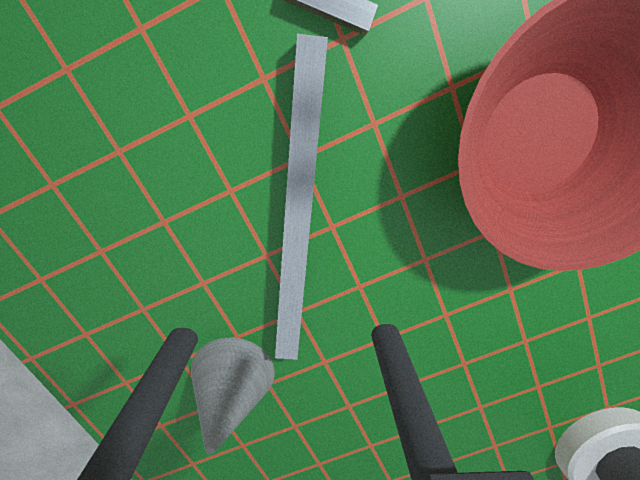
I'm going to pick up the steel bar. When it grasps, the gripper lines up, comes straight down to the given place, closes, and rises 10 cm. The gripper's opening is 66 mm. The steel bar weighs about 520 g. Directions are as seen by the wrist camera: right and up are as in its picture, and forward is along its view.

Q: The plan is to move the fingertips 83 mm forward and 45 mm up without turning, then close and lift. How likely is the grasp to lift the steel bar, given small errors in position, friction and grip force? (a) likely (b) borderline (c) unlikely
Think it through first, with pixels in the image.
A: Open fingertips: [245, 227] and [351, 226]
Their height above the table: 23 mm
Way in: clear.
Between the pads: nothing. They close 4 mm short of it.
Answer: c

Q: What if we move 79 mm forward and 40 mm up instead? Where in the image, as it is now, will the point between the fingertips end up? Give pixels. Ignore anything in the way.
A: [298, 234]

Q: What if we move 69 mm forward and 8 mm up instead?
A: [297, 289]

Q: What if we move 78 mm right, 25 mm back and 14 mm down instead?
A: [528, 401]

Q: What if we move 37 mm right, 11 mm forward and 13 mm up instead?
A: [376, 297]

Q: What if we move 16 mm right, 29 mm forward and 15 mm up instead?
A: [325, 285]

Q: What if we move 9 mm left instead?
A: [262, 334]

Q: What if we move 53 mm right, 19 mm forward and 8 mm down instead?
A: [410, 341]
